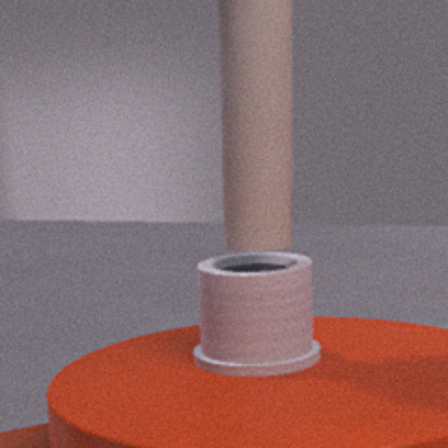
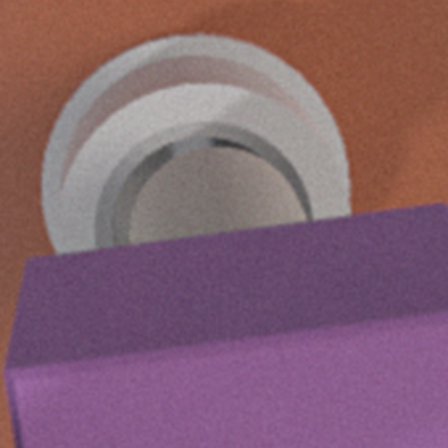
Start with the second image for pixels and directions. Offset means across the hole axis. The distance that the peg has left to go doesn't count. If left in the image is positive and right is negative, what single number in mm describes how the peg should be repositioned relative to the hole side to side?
+1 mm

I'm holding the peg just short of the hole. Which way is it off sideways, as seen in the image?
Right.
